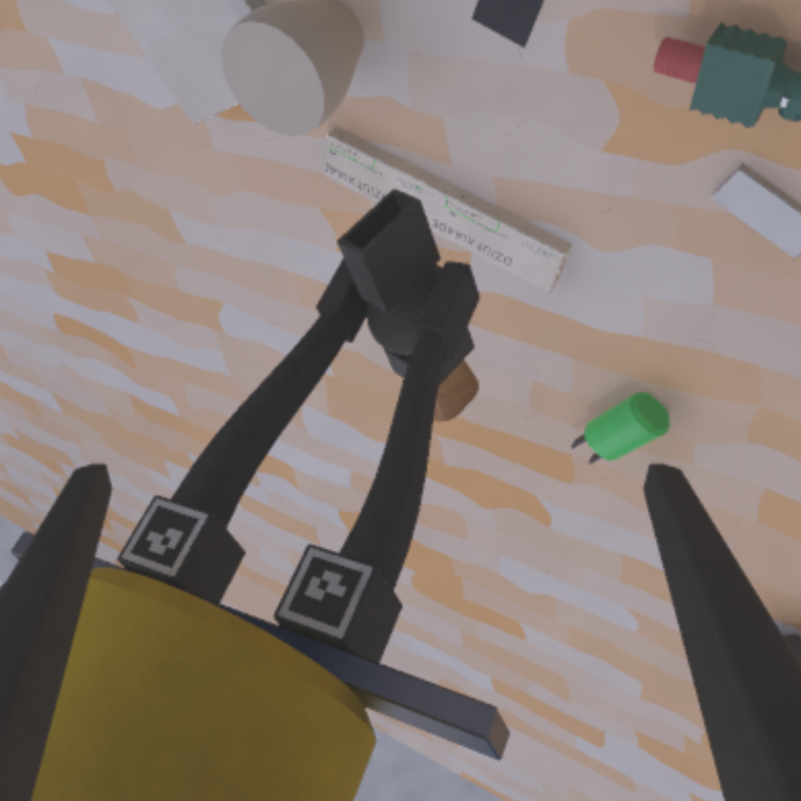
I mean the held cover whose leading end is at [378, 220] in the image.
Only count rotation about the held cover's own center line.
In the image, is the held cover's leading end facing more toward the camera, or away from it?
toward
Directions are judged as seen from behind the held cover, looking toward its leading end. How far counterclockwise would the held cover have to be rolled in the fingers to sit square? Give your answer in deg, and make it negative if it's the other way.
-19.9
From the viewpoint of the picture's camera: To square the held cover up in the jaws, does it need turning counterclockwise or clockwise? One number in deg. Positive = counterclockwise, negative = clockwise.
+19.9
